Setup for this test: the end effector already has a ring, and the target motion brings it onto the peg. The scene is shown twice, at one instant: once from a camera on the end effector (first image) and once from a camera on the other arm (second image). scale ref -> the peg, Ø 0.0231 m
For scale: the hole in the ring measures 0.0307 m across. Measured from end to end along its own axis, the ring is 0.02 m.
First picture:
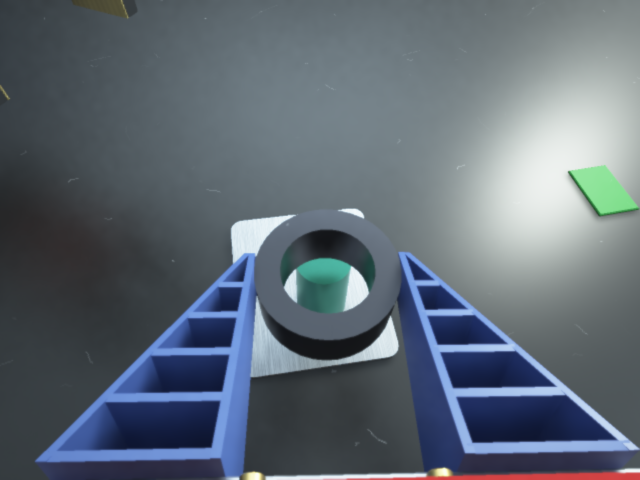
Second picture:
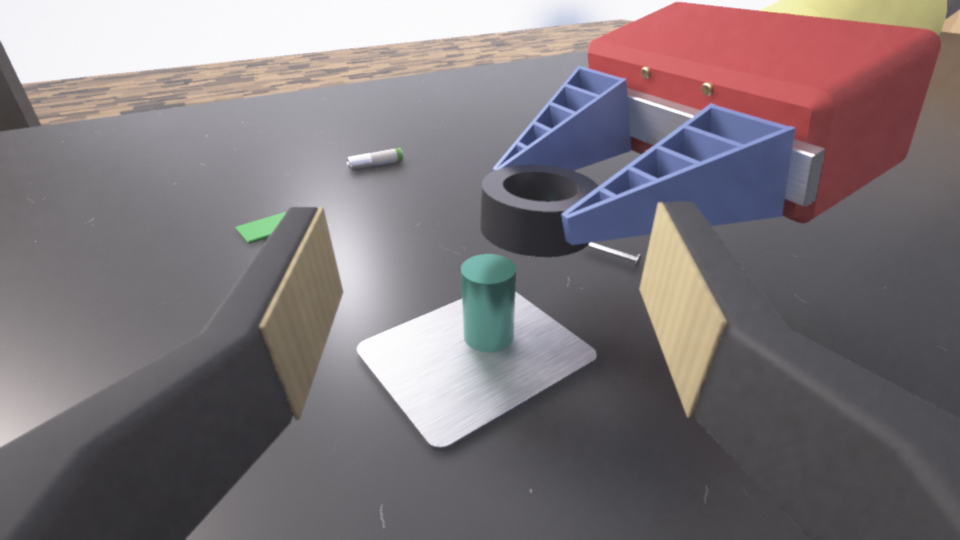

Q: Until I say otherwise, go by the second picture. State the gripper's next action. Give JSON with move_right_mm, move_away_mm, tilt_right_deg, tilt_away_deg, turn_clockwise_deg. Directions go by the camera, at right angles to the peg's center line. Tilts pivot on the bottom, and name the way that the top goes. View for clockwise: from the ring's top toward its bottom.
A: {"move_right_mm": -19.7, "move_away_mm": -12.0, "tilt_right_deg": -2, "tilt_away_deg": -1, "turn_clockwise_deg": 0}
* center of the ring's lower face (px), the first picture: (326, 295)
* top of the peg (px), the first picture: (323, 259)
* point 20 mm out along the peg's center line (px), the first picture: (325, 230)
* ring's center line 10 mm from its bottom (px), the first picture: (326, 282)
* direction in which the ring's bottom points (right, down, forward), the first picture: [-0.02, 0.53, 0.84]
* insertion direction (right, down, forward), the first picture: [-0.03, 0.57, 0.82]
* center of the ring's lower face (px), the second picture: (536, 229)
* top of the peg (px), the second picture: (488, 268)
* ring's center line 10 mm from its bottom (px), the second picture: (538, 207)
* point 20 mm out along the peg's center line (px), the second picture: (488, 225)
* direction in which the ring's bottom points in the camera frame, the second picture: [-0.03, 0.85, 0.53]
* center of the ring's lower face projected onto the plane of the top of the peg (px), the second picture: (535, 254)
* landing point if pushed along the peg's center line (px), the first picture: (324, 311)
